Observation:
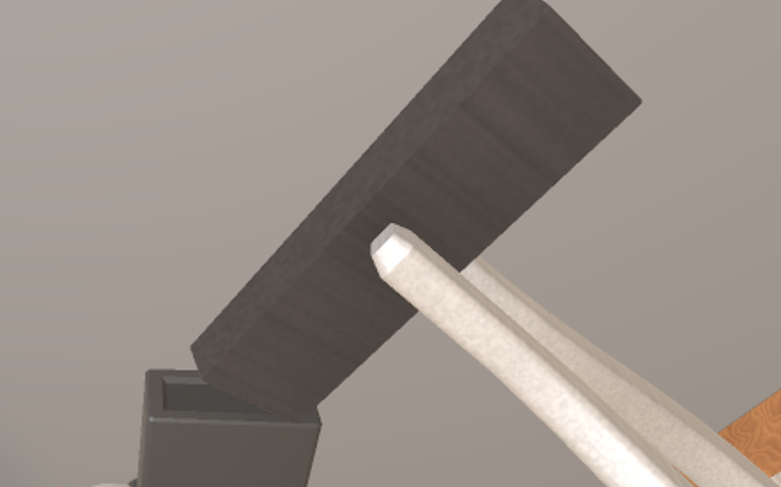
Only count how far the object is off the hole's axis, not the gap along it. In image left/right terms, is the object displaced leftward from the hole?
No

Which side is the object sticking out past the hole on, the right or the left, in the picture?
right

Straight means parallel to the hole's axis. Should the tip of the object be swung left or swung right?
It should be swung right.

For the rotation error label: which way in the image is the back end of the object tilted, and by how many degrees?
Right, 32.6°

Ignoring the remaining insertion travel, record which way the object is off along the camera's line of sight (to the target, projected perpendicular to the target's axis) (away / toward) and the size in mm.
Toward, 5.3 mm

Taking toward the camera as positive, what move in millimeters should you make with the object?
-5.3 mm

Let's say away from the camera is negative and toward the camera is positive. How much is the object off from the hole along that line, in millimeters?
+5.3 mm

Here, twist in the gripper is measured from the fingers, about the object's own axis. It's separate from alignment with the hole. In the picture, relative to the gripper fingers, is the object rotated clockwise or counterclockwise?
It's rotated counterclockwise.

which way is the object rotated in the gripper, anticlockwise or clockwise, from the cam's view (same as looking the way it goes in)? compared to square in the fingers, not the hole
anticlockwise

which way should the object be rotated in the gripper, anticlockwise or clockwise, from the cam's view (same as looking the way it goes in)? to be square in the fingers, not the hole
clockwise

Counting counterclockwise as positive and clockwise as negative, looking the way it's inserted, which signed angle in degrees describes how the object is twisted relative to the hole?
13.1°

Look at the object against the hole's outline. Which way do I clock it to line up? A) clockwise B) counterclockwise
A

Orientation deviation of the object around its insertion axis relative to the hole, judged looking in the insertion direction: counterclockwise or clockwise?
counterclockwise
